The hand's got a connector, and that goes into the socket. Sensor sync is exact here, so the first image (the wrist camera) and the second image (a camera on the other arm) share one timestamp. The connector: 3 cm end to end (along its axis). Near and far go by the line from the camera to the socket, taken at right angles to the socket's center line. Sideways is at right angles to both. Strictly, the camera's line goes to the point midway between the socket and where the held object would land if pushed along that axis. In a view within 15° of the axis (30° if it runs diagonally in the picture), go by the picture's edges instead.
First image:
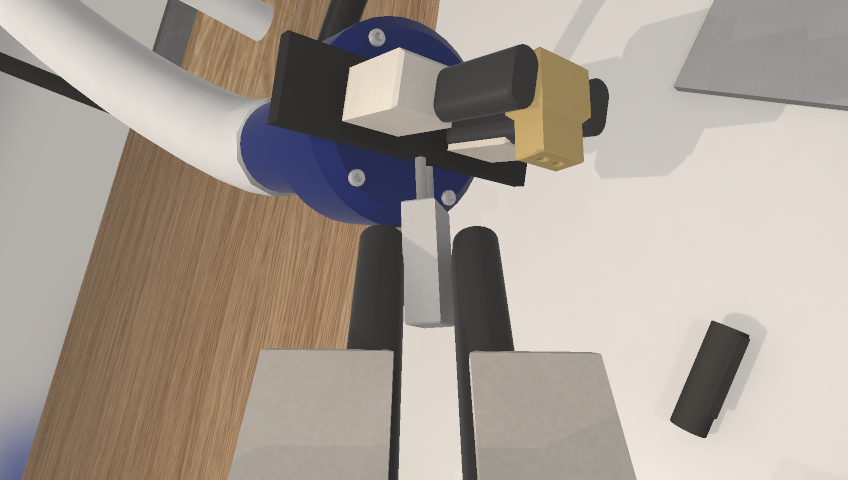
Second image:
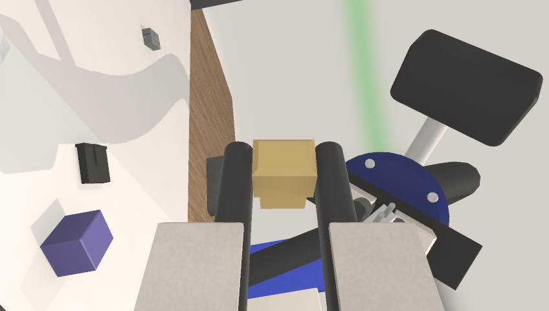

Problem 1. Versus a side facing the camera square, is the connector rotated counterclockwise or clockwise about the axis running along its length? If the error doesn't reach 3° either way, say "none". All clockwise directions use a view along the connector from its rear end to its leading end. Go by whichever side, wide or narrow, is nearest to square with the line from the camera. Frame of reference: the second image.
Counterclockwise
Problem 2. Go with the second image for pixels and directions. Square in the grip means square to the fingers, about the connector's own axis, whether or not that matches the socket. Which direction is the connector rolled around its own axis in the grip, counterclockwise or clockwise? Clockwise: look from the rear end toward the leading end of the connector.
Counterclockwise
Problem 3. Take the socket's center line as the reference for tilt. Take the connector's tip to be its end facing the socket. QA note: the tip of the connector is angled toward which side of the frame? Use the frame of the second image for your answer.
Right
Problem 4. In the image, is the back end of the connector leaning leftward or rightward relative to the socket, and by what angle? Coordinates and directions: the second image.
Leftward, 2°
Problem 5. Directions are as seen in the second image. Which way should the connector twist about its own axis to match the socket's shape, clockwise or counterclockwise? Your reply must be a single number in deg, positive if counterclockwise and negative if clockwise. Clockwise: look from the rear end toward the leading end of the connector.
38
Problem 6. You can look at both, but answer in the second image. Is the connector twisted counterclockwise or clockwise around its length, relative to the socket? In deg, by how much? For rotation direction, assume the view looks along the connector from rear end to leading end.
Clockwise, 38°
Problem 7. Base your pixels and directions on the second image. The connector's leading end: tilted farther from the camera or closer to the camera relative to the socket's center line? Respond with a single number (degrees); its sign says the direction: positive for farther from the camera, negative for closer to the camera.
-2
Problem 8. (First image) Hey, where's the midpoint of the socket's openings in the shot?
(550, 161)
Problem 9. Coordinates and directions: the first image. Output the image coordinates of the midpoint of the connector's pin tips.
(424, 163)
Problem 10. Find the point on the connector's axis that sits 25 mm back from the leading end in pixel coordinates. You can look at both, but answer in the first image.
(430, 298)
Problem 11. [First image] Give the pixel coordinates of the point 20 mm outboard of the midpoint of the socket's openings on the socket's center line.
(553, 250)
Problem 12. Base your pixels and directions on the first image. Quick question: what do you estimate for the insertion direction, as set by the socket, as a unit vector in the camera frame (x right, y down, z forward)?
[0.01, -0.98, 0.22]
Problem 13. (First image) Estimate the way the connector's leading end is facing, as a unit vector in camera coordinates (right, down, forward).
[-0.04, -0.97, 0.24]
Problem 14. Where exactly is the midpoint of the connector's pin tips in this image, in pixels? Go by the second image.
(387, 209)
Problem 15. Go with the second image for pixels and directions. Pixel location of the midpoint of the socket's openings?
(282, 197)
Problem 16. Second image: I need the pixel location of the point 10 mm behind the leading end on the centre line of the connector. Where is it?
(378, 220)
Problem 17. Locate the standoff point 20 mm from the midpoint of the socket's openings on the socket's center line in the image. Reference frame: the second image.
(281, 222)
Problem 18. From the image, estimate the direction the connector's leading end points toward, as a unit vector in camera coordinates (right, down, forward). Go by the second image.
[0.03, -0.52, -0.85]
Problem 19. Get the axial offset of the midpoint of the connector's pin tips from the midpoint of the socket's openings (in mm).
7 mm
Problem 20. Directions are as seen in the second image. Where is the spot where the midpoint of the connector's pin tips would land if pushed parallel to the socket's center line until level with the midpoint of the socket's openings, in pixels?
(393, 199)
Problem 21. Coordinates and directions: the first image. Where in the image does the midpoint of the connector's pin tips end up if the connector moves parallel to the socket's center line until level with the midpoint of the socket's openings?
(424, 126)
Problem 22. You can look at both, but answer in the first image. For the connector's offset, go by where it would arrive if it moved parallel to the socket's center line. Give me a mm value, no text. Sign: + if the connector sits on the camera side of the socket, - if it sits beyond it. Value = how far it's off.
23
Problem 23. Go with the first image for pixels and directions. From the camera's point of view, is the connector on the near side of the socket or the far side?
The near side.
